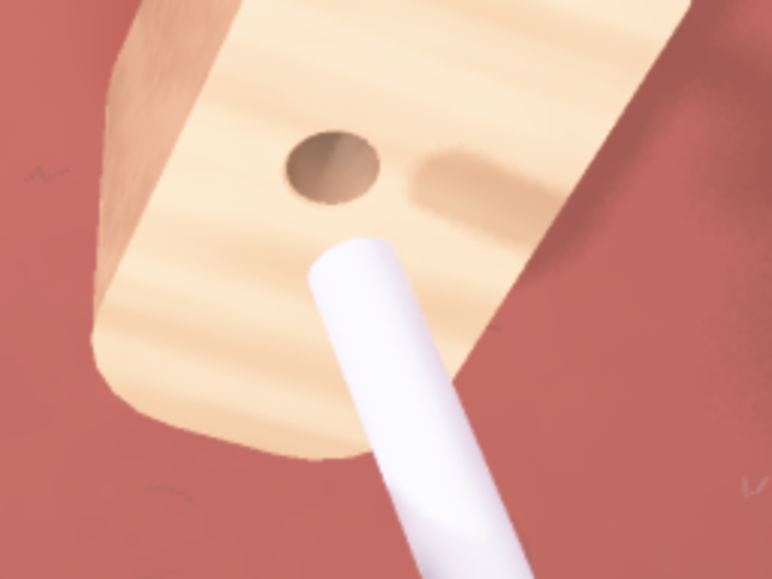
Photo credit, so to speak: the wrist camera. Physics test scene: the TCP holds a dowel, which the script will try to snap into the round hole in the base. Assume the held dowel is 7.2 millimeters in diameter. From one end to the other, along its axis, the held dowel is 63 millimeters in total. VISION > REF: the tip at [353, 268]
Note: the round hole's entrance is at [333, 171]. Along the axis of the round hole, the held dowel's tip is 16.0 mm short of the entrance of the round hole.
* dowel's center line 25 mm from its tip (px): [459, 533]
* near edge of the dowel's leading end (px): [353, 239]
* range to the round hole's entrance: 18.4 cm
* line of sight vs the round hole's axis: 38°
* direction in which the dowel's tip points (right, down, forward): [-0.23, -0.75, 0.62]
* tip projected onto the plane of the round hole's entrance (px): [343, 143]
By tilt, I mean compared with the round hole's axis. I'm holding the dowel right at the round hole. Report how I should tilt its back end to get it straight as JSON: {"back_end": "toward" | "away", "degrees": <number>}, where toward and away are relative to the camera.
{"back_end": "toward", "degrees": 12}
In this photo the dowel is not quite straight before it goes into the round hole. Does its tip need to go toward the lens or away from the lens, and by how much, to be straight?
Away from the lens, 12°
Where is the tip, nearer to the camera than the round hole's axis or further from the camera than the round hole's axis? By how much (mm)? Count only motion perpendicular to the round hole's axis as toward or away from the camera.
nearer, 2.8 mm
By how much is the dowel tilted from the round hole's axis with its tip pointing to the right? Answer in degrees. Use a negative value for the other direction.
-14
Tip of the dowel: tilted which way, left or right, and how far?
14° to the left
